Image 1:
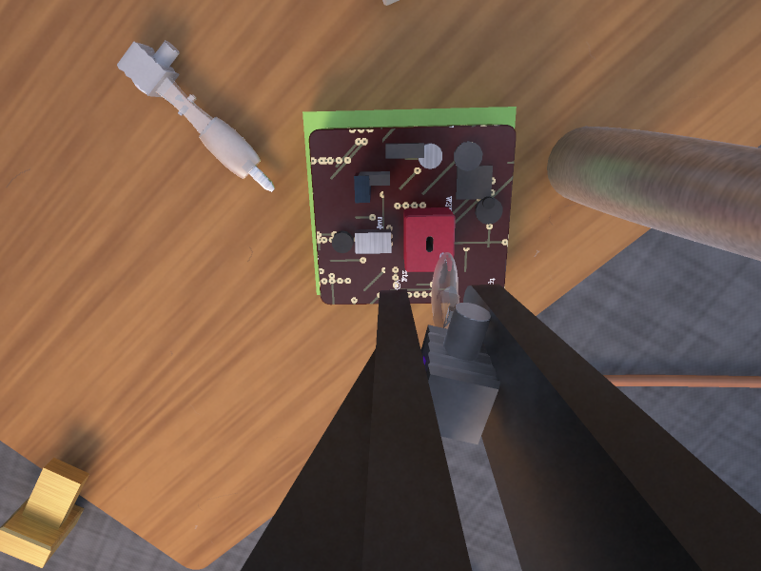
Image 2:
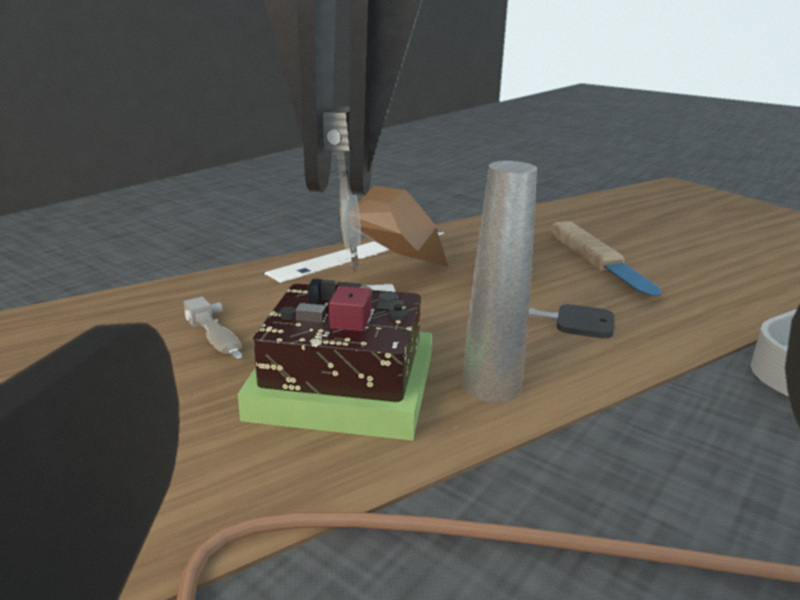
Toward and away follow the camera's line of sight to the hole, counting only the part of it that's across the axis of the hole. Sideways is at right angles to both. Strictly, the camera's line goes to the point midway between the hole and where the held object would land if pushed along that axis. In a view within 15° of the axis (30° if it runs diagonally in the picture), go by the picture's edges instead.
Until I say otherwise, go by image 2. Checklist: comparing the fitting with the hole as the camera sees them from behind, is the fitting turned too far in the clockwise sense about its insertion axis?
Yes
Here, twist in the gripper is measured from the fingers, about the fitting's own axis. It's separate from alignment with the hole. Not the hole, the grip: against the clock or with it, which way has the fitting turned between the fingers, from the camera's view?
with
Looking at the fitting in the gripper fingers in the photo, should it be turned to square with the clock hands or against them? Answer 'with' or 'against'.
against
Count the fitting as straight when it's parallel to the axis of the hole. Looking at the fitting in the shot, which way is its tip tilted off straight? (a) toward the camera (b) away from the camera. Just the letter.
b
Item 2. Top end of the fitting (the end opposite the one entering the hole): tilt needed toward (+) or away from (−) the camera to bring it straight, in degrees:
-2°
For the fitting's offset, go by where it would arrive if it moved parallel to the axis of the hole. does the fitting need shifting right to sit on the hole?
no
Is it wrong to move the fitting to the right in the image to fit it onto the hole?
Yes
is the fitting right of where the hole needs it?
yes
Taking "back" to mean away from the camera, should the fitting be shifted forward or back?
back
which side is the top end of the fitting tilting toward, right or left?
left
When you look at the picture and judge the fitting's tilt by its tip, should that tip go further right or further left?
The tip should go further left.
